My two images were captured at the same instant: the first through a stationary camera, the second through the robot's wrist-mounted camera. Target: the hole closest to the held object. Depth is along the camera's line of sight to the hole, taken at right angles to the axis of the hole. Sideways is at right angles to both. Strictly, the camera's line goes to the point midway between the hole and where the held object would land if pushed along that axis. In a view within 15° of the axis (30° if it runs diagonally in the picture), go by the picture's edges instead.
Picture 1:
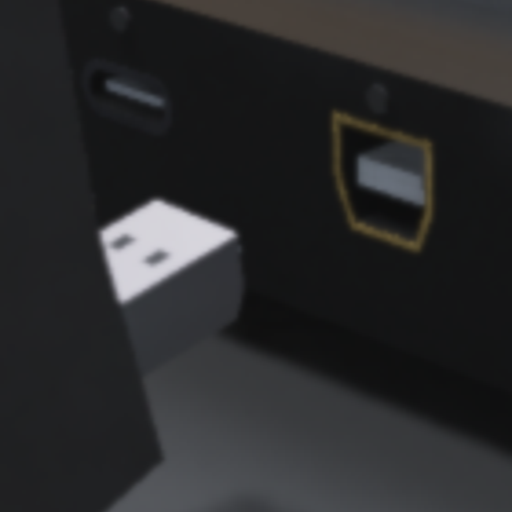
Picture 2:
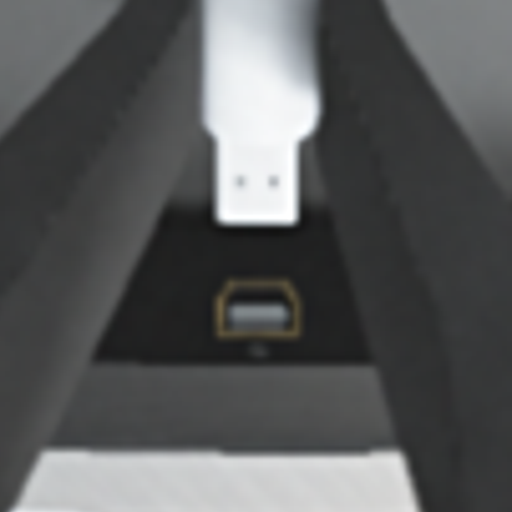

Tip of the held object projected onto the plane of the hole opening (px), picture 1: [382, 183]
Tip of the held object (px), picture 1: [204, 260]
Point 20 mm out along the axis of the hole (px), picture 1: [186, 268]
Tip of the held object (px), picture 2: [258, 202]
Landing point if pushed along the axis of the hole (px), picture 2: [258, 308]
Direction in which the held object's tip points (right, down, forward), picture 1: [0.76, -0.35, 0.54]
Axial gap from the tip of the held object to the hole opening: 18.2 mm
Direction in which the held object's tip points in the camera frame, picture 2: [-0.02, 0.91, 0.42]
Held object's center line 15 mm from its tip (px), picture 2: [259, 93]

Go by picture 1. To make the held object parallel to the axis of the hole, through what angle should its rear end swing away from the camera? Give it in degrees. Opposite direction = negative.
-4
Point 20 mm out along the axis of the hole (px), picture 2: [257, 191]

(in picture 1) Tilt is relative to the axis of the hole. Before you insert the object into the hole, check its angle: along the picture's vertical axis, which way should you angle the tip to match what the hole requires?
Down

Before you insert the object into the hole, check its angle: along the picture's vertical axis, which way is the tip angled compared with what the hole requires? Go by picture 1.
Up
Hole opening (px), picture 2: [258, 308]
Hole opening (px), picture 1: [383, 183]
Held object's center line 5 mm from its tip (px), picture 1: [153, 291]
